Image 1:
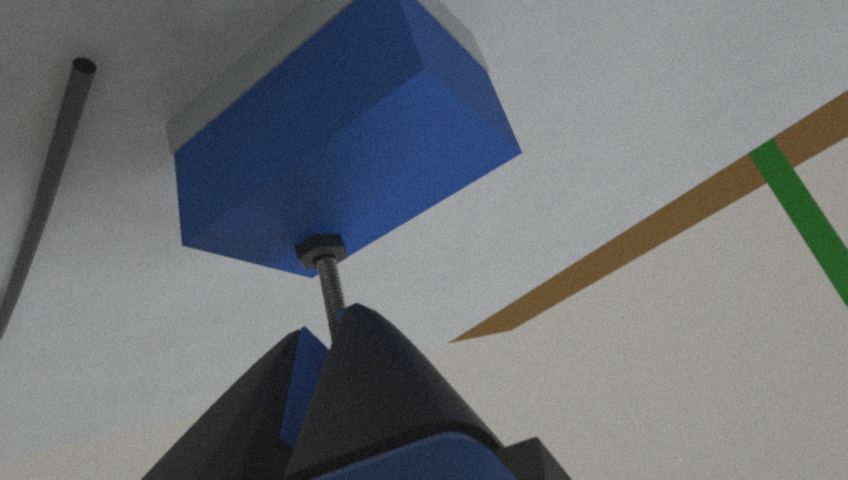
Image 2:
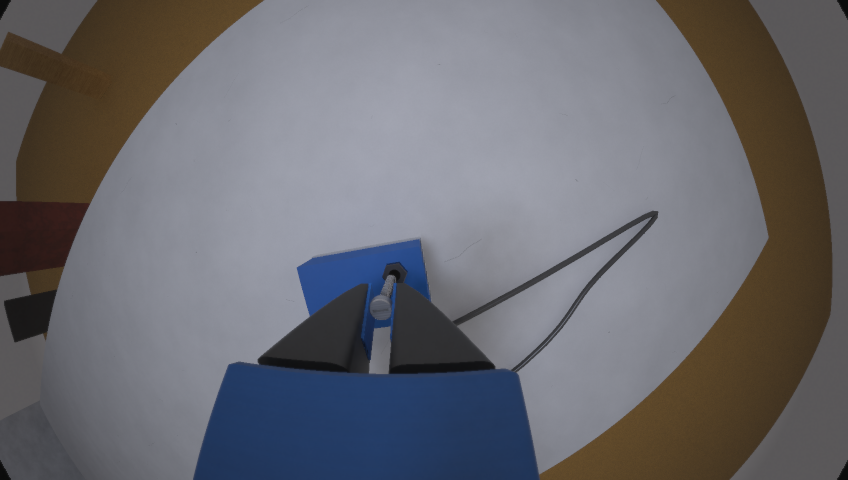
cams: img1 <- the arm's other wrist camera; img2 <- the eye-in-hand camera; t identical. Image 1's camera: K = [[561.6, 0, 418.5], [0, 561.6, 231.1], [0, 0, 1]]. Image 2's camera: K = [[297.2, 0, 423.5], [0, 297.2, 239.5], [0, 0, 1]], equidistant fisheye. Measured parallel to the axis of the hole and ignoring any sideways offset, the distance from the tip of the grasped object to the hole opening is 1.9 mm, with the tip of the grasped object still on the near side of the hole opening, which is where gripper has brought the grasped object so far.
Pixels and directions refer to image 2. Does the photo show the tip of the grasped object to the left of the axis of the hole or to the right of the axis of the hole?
left

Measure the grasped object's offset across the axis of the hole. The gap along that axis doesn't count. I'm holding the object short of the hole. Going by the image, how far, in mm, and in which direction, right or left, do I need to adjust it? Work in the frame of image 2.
1 mm, right

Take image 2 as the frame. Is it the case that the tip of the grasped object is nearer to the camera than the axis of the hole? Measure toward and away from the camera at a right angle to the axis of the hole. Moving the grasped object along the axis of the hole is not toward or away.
no

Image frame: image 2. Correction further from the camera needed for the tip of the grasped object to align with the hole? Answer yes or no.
no

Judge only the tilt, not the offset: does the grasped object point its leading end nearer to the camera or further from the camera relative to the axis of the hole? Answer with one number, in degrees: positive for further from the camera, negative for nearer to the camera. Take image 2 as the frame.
-4.9

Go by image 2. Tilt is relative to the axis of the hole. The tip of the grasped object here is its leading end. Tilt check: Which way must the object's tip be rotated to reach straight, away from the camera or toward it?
The tip must be rotated 4.9° away from the camera.
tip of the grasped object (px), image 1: (326, 262)
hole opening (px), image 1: (323, 259)
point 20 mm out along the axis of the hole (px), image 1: (339, 334)
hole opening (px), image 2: (394, 275)
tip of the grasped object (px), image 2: (391, 279)
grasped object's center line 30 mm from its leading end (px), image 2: (382, 305)
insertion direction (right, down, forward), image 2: [-0.01, -0.14, 0.99]
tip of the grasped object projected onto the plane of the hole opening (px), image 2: (391, 278)
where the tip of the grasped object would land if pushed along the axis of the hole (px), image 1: (325, 255)
